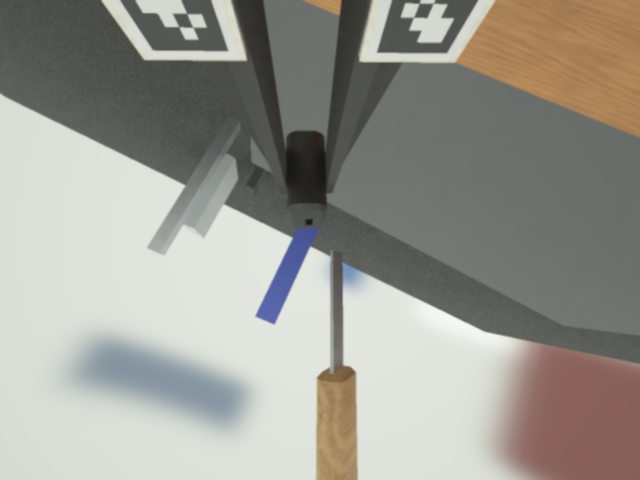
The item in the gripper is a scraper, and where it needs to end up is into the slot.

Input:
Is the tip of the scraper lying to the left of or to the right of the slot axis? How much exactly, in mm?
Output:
13.7 mm right
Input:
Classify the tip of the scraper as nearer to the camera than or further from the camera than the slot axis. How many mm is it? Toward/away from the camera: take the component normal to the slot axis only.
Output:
2.0 mm nearer
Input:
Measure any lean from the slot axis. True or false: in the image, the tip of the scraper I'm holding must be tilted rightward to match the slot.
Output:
False
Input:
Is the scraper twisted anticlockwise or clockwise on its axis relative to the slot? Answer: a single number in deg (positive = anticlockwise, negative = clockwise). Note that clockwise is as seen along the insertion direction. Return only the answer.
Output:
28
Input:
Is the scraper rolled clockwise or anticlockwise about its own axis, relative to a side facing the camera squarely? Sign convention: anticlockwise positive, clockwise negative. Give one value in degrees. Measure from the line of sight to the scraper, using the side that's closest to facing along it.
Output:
22
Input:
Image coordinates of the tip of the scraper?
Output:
[336, 251]
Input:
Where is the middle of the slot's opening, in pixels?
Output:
[309, 222]
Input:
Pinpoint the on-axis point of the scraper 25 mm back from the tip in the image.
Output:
[336, 302]
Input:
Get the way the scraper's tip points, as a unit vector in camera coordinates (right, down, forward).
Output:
[0.01, -0.98, 0.19]
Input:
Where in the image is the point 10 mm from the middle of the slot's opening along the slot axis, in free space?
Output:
[309, 241]
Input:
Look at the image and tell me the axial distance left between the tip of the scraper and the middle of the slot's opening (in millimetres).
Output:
16.0
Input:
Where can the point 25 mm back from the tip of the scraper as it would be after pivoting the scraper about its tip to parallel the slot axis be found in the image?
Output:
[338, 302]
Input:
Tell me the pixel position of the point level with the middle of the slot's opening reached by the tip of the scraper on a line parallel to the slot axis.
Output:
[335, 220]
